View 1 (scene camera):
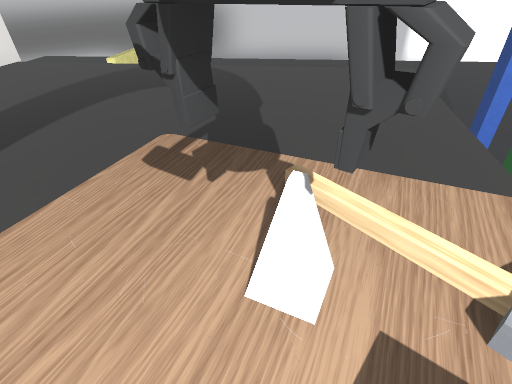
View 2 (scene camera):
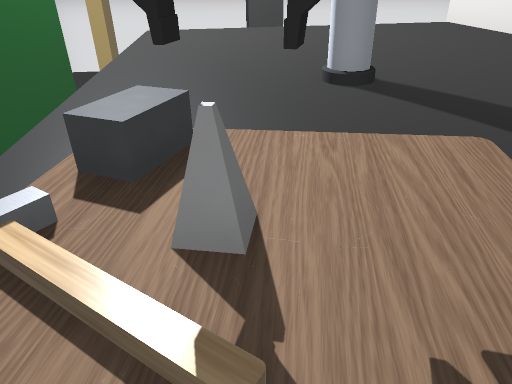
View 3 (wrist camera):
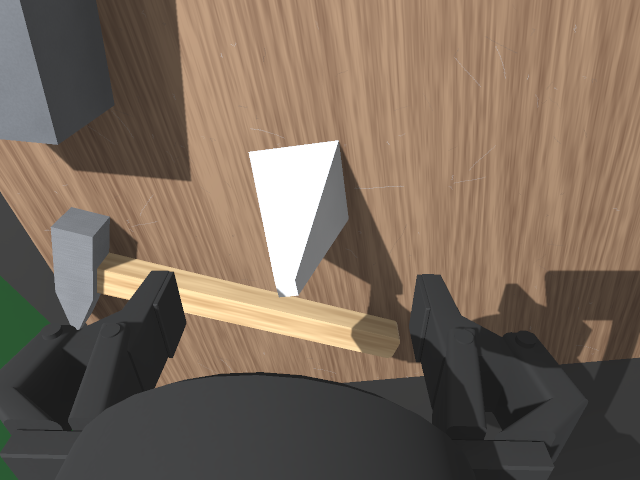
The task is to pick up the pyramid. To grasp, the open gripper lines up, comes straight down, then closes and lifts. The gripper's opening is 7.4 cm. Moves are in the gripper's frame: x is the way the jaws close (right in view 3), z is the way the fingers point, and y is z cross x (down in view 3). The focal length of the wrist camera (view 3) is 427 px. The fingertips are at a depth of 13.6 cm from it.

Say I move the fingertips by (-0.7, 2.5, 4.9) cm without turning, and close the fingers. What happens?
It's held firmly, and lifts cleanly.

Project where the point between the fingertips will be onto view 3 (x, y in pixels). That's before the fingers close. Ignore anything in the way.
(290, 267)

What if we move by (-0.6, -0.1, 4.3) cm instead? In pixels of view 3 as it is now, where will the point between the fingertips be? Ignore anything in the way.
(289, 224)

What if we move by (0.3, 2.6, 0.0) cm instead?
(307, 355)
